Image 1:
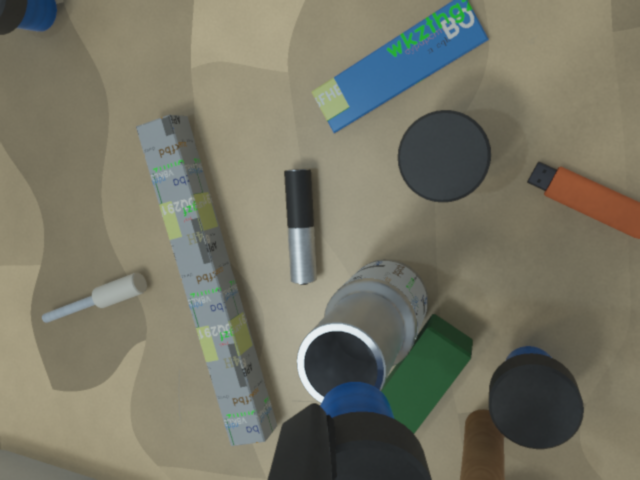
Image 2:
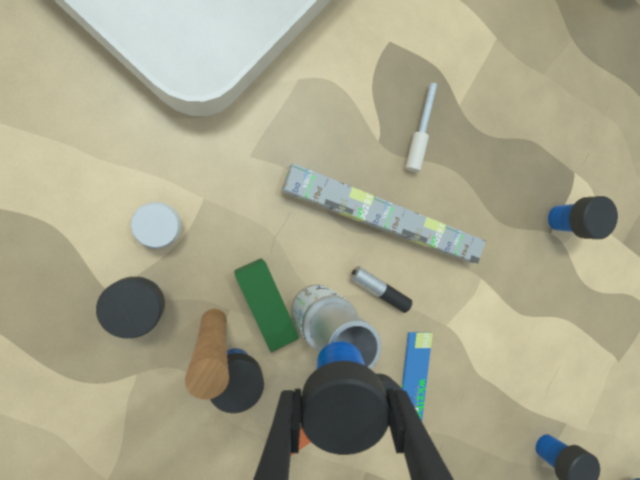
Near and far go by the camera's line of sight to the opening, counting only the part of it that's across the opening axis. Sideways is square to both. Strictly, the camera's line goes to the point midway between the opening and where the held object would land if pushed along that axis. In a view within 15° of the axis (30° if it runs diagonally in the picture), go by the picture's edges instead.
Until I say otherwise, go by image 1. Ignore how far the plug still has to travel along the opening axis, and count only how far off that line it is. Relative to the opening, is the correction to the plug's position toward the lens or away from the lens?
Toward the lens
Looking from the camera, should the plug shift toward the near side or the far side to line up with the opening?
Near side
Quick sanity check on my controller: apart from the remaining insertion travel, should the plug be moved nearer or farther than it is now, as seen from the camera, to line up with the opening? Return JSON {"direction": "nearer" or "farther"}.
{"direction": "nearer"}
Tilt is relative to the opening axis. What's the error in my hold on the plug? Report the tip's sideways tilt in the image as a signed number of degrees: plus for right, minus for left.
-17.2°
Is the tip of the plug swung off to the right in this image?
No.
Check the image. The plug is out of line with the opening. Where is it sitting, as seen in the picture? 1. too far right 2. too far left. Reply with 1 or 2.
1
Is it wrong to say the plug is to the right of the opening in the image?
No
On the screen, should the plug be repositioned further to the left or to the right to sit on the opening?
It should be repositioned further to the left.
